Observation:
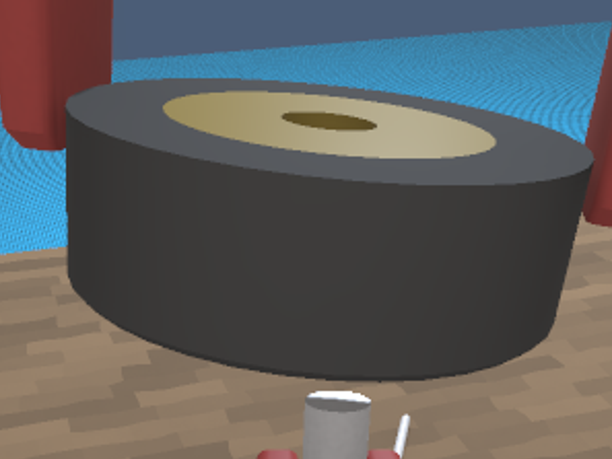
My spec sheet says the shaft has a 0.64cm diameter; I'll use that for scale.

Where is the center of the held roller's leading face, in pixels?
[309, 286]
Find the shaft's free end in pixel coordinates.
[337, 401]
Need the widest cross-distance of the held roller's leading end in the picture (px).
486 px
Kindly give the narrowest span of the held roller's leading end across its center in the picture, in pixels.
158 px
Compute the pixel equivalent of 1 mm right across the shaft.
10.3
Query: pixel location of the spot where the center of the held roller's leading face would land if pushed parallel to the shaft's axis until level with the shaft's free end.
[304, 410]
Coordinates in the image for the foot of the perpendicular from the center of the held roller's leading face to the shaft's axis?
[344, 280]
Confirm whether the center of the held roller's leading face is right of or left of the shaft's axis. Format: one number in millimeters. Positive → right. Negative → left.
-3.1
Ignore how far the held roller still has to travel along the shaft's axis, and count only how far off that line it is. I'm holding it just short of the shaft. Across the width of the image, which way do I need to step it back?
To the right.
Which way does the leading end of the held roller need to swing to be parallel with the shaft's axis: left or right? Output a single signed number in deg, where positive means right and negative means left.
4.2
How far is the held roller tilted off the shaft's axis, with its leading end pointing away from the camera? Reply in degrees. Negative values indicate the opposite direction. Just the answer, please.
5.9
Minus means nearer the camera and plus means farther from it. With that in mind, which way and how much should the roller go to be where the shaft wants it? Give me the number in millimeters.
+3.1 mm
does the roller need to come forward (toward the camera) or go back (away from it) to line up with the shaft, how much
back, 3.1 mm
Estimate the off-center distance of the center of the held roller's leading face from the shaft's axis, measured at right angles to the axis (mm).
4.4 mm
